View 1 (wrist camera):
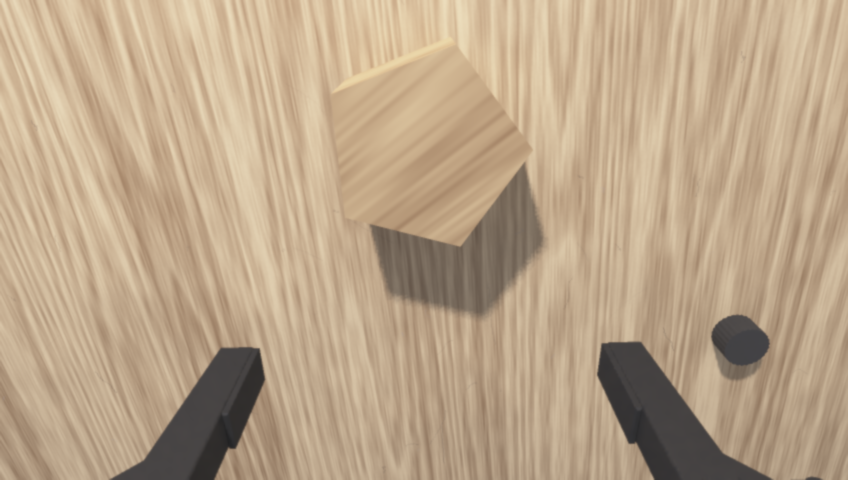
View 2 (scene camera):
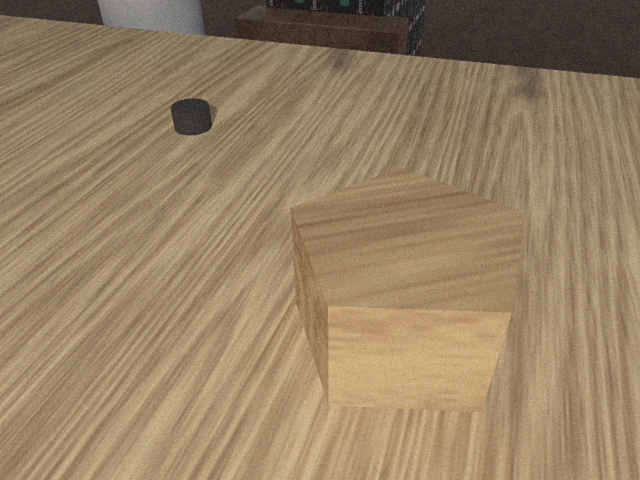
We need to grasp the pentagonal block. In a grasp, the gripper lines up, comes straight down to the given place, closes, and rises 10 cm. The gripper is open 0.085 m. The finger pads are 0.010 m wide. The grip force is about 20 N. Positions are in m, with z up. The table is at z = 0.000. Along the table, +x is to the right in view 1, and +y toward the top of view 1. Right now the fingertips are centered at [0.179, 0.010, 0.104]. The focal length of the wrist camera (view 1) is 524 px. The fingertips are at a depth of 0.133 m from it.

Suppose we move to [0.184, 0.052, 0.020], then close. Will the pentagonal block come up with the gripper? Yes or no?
Yes
